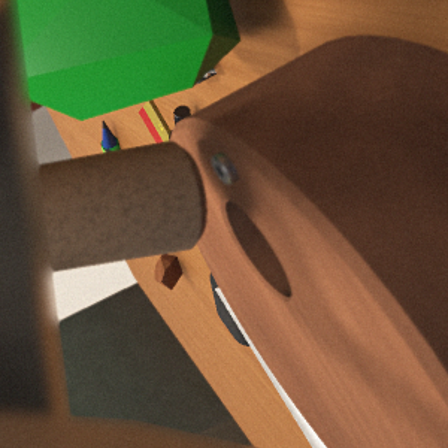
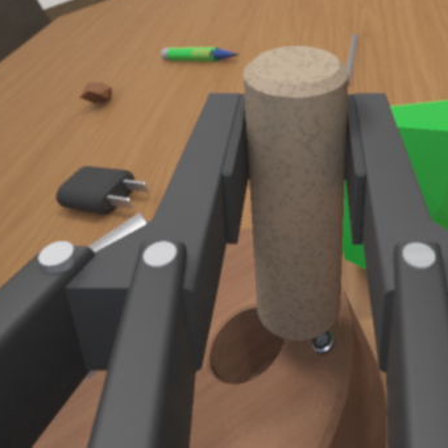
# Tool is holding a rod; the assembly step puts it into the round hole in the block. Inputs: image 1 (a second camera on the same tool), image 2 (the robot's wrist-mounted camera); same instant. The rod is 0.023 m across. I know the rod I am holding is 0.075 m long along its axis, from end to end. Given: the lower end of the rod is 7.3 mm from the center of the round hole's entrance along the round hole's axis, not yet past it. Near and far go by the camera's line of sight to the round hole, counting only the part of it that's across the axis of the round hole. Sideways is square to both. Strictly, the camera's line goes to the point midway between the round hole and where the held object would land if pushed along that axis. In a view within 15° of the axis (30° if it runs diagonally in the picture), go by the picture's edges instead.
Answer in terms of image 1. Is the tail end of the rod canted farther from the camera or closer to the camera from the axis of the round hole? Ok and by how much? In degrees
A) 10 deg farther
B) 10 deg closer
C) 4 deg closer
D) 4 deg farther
B
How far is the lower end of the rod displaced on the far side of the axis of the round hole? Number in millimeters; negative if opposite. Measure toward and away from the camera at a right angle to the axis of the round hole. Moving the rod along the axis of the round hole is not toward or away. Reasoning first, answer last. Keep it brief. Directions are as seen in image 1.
Image 1: tip at (187, 193), round hole at (253, 249)
Image 2: tip at (298, 307), round hole at (246, 341)
Let g be the gap along the axis, d the offset away from image 1's camera, and s the offset downward in image 1
s ≈ -16.4 mm
In image 1 it looks 4.7 mm out along the axis: 0.97 g + 0.23 d + 0.01 s = 4.7
In image 2 it looks -1.8 mm out along the axis: 0.7 g + 0.72 d + 0.02 s = -1.8
Solving: g = 7.1 mm, d = -9.0 mm
Answer: -9.0
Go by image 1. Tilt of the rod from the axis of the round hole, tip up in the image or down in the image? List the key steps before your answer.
Tip at (187, 193)
20 mm back along its center line: (90, 210)
If it were straight, that would be at (99, 239)
The difference has a component of 28.0 px up in the image
At about 4.73 px/mm, that's 28.0 / 4.73 = 5.9 mm
Its tail end leans asin(5.9 / 20) = 17° that way, so its tip points down in the image
Answer: Down
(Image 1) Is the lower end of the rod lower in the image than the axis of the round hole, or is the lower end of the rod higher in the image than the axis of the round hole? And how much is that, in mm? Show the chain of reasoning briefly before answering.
Tip at (187, 193), round hole at (253, 249)
Gap along the axis ≈ 7.3 mm
Pushed straight in, it lands at (221, 176)
Its miss has a component of 80.5 px up in the image
Scale that way ≈ 4.91 px/mm
Offset = 80.5 / 4.91 = 16.4 mm
Answer: 16.4 mm higher
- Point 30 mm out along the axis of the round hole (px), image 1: (124, 312)
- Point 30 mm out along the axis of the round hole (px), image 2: (202, 268)
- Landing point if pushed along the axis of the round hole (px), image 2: (307, 324)
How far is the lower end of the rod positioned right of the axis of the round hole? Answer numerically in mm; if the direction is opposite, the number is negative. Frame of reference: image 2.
16.8
